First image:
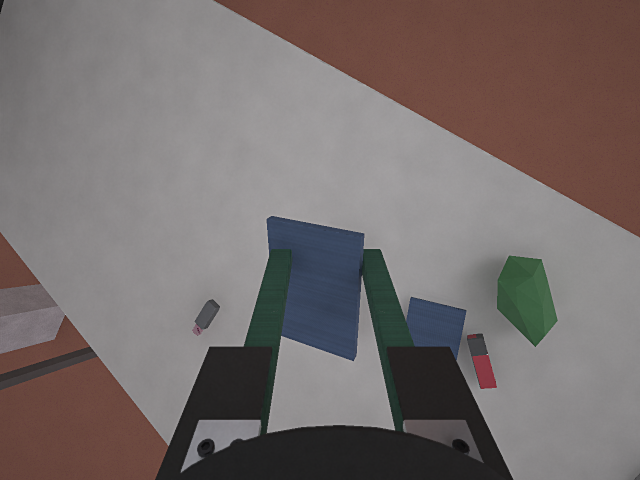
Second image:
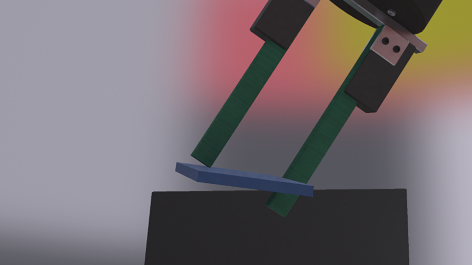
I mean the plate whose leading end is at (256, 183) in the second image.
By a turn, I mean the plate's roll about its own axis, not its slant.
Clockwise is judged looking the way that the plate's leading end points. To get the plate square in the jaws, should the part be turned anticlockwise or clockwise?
Anticlockwise

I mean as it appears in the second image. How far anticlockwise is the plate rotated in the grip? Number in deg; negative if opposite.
26

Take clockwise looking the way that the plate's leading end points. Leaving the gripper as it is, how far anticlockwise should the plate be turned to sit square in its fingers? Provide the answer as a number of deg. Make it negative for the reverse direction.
26

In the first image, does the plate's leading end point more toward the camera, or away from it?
Away

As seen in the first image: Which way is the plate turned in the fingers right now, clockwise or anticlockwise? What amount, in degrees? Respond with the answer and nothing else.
26° clockwise
